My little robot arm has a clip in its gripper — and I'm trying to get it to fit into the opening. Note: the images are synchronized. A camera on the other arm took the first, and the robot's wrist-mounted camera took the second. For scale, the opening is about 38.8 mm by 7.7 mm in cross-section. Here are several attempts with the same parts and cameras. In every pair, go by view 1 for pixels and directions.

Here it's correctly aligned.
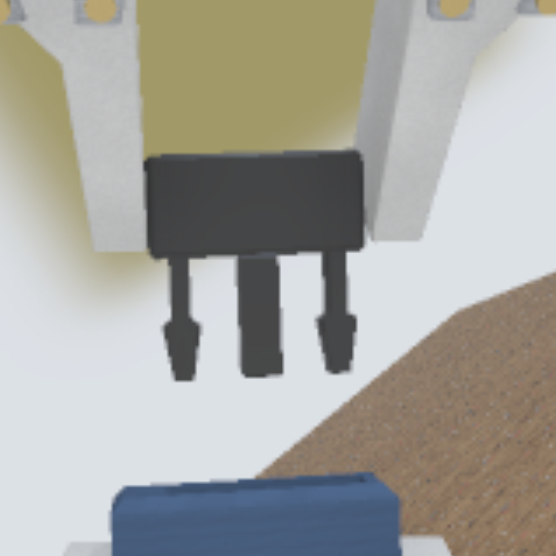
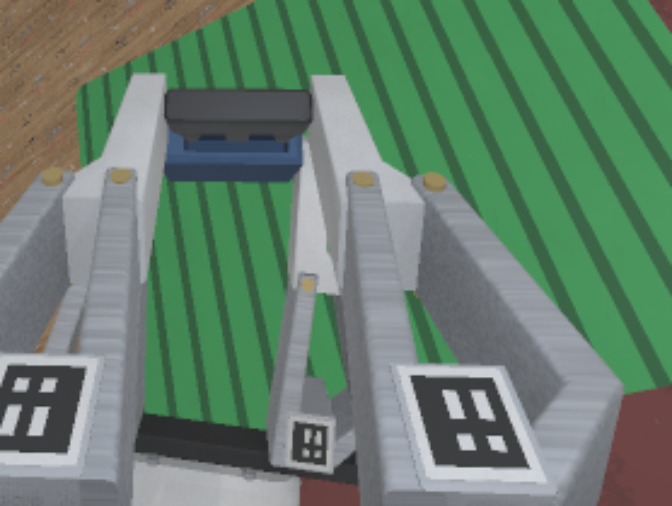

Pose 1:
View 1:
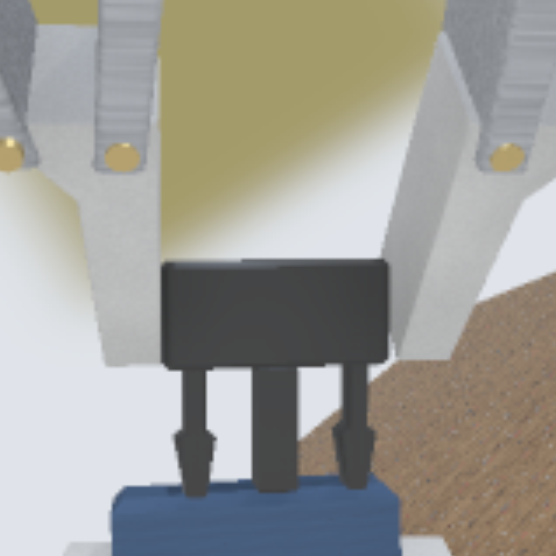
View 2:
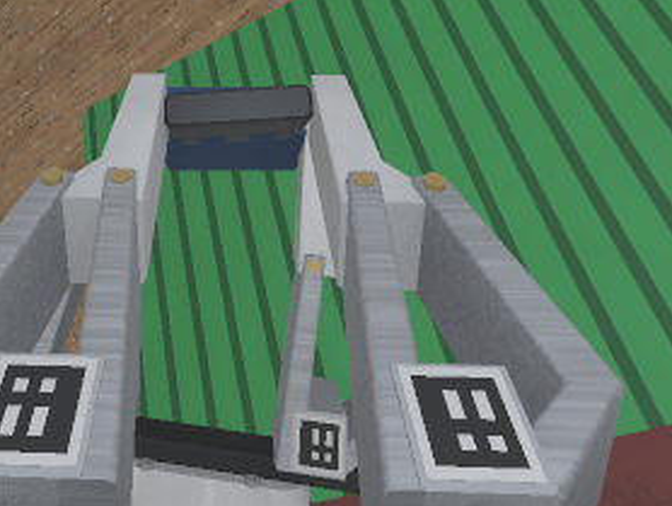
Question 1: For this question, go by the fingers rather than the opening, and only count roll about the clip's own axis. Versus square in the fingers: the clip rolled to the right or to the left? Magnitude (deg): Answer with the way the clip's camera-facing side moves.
right, 4°
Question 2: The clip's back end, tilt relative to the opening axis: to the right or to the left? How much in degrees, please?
right, 2°
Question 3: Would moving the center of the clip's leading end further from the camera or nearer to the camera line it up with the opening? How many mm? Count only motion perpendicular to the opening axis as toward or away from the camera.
further, 7.6 mm
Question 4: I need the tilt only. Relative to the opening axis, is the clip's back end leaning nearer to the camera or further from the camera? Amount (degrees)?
nearer, 4°
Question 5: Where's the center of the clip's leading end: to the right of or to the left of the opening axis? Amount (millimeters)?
right, 1.7 mm
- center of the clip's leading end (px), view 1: (275, 488)
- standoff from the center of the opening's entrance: 0.8 mm
